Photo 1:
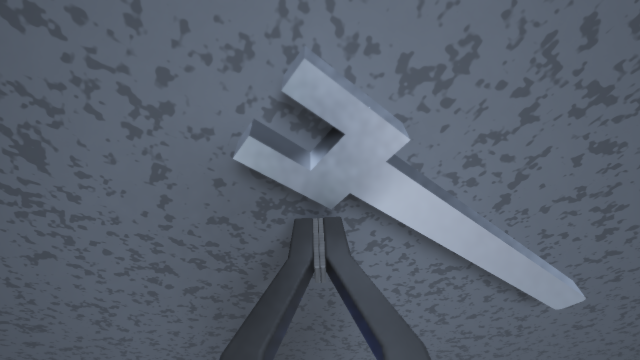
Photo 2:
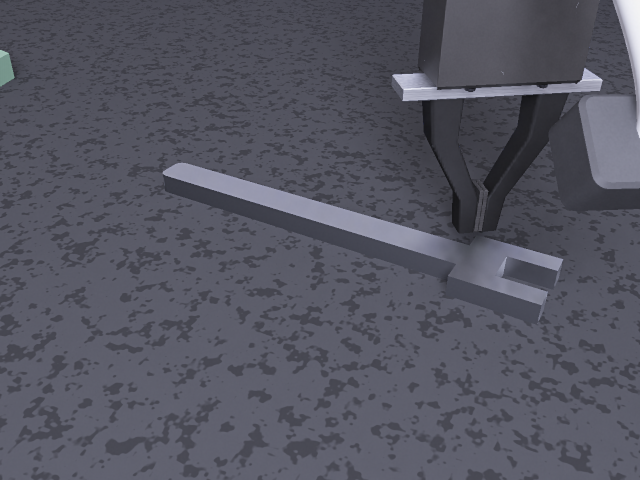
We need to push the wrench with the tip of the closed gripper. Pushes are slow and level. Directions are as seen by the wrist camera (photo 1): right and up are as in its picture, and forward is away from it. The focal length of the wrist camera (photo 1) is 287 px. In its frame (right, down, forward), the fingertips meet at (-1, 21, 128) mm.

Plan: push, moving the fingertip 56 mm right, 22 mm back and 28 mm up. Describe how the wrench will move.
It slides, and turns clockwise by about 20° (seen from above).
